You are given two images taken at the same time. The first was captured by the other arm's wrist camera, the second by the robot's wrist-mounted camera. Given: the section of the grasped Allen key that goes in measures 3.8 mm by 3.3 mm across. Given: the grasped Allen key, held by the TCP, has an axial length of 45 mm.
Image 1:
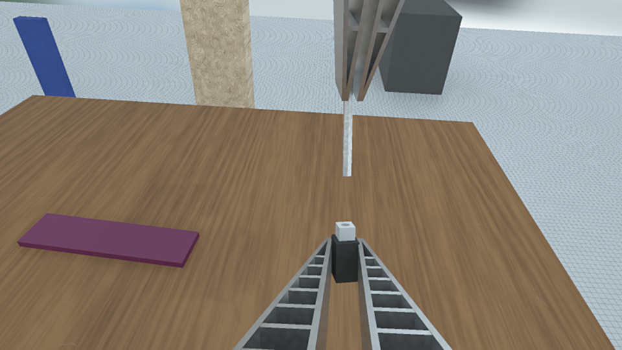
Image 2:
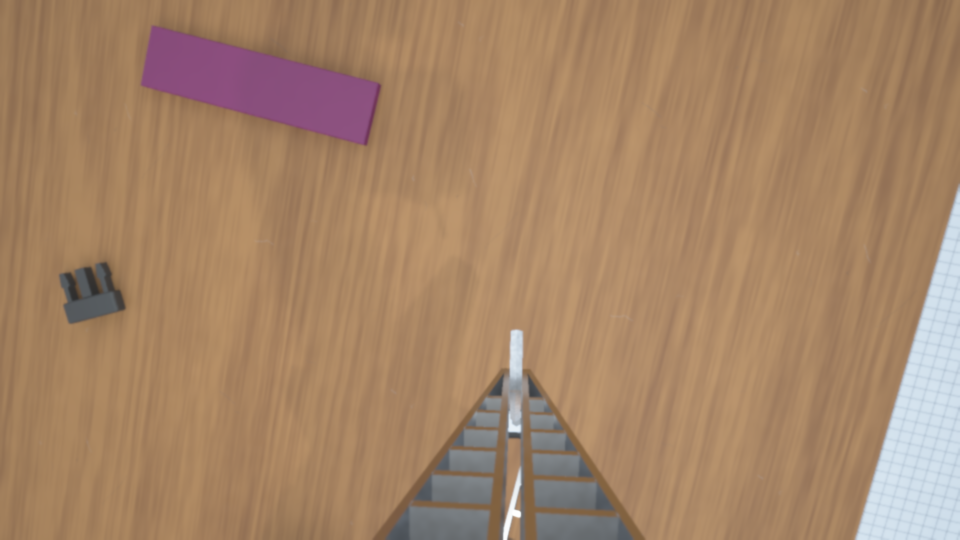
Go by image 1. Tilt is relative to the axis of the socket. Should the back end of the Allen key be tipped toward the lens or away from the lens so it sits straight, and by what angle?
Toward the lens, 6.7°

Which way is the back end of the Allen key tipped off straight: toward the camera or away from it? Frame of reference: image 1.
The back end is tipped away from the camera.

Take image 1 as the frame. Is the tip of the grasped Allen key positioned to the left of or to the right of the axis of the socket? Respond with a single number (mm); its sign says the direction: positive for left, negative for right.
0

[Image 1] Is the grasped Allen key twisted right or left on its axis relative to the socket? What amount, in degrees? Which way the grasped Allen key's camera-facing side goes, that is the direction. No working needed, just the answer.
0.0°
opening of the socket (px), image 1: (345, 224)
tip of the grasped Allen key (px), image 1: (346, 176)
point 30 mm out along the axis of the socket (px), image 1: (346, 153)
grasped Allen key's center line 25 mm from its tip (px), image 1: (347, 113)
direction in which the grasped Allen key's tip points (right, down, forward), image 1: [-0.01, 0.99, 0.10]
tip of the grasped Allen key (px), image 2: (514, 416)
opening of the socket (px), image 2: (516, 421)
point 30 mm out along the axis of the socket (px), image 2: (513, 413)
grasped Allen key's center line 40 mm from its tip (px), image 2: (515, 387)
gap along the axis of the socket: 21 mm
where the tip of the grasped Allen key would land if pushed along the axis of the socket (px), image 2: (516, 421)
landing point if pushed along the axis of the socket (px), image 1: (345, 224)
